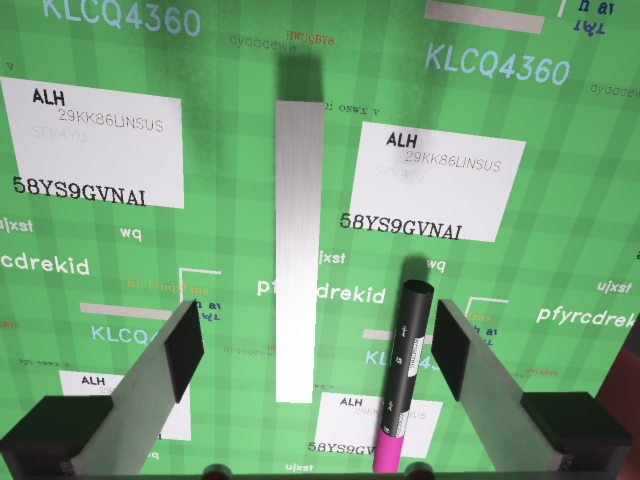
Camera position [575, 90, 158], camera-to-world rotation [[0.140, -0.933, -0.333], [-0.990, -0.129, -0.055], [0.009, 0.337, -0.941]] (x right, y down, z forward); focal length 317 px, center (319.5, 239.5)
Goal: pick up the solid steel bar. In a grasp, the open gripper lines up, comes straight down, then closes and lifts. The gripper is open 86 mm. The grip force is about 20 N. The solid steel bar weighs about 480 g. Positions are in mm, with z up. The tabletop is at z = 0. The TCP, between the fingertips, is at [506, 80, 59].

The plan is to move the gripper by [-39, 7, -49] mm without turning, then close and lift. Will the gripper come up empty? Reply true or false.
false

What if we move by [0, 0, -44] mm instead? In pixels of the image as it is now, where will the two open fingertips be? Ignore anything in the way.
[231, 274] and [403, 273]

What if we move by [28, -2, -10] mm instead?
[218, 246] and [450, 246]

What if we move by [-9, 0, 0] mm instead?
[200, 346] and [428, 345]

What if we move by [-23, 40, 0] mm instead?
[94, 365] and [318, 363]

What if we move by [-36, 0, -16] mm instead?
[211, 373] and [401, 372]

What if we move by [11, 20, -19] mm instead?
[167, 271] and [378, 270]

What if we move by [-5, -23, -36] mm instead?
[275, 296] and [451, 295]

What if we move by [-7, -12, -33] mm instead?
[250, 302] and [431, 301]
